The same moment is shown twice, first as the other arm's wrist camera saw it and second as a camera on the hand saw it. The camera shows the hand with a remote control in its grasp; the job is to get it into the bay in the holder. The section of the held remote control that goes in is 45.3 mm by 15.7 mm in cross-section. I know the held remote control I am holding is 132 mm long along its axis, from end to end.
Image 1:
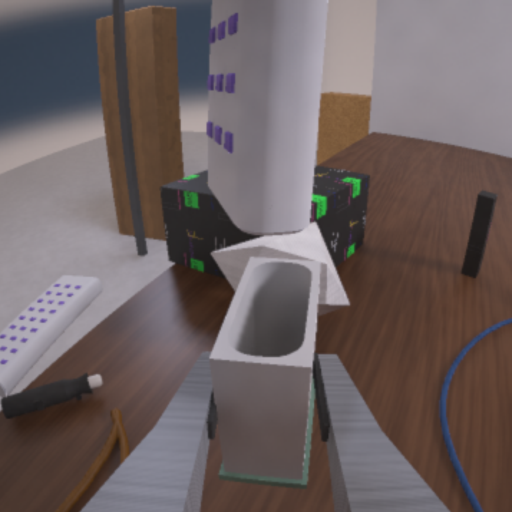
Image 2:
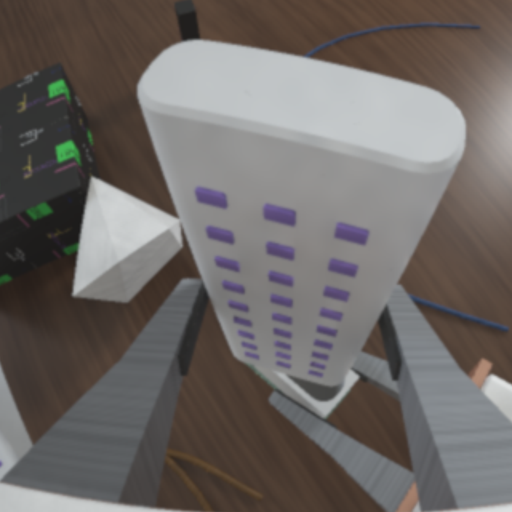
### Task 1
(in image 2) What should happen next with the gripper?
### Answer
Tilt the remote control's rear end 3 deg toward the bottom of the picture, pivoting on its tip. Roll it 25 deg clockwise, as seen from its rear end. Move the remote control 3.4 mm to the right and 4.7 mm toward the top of the picture. Then slide it straight in.
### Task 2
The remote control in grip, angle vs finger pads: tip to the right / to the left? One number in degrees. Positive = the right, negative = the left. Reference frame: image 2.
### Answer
0
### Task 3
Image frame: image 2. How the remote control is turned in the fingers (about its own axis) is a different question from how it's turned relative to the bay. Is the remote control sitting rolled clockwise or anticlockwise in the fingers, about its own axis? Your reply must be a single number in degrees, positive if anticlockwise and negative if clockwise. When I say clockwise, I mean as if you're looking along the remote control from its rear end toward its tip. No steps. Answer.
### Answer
-15
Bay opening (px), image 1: (274, 301)
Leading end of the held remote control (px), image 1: (251, 203)
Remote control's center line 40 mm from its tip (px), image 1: (258, 36)
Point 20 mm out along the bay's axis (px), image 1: (275, 232)
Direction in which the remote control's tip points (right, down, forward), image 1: [-0.06, 0.81, 0.58]
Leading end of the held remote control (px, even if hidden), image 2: (290, 355)
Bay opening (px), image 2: (297, 357)
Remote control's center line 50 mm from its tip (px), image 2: (291, 309)
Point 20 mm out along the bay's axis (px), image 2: (298, 347)
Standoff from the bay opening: 27.3 mm
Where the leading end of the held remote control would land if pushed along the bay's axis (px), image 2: (289, 368)
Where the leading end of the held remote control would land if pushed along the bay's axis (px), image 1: (253, 300)
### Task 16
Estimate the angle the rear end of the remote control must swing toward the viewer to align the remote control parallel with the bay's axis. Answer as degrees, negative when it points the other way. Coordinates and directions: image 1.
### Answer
2
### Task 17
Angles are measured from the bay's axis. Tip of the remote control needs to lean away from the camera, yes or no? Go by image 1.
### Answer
Yes
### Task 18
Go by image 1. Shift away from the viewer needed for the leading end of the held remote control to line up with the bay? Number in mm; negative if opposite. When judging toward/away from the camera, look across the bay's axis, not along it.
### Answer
-0.4
